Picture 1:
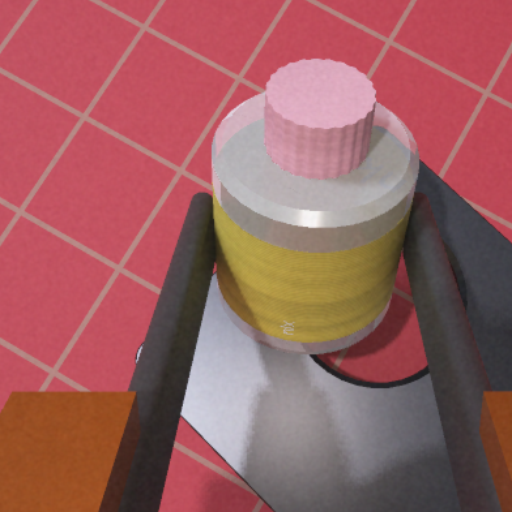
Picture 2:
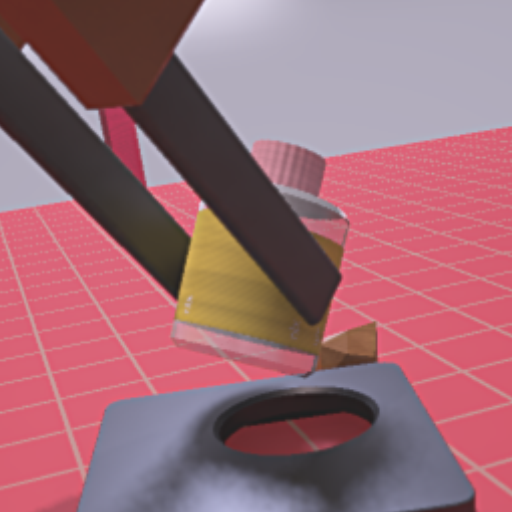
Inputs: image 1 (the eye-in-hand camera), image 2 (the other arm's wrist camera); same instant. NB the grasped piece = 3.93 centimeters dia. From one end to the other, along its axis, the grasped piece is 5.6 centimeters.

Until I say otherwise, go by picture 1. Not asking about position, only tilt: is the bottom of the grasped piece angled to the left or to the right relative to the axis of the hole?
left
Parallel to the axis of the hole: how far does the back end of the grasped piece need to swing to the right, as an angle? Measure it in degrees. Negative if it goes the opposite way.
-2
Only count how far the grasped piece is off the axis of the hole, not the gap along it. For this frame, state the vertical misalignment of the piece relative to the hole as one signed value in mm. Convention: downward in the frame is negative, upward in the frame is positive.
+1 mm
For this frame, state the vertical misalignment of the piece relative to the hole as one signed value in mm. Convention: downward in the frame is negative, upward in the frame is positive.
+1 mm
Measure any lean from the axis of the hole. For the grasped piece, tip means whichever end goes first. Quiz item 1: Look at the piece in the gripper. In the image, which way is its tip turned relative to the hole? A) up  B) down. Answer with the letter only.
B
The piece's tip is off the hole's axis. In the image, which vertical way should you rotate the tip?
Up
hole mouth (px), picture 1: (377, 296)
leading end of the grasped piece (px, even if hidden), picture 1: (304, 286)
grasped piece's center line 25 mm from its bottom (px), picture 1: (310, 210)
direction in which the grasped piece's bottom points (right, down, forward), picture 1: [-0.06, 0.67, 0.74]
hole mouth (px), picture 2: (295, 417)
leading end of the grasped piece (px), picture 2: (241, 362)
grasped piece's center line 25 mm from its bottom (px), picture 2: (262, 269)
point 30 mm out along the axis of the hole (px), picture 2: (281, 305)
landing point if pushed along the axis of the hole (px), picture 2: (247, 405)
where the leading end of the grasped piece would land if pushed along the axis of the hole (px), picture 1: (303, 294)
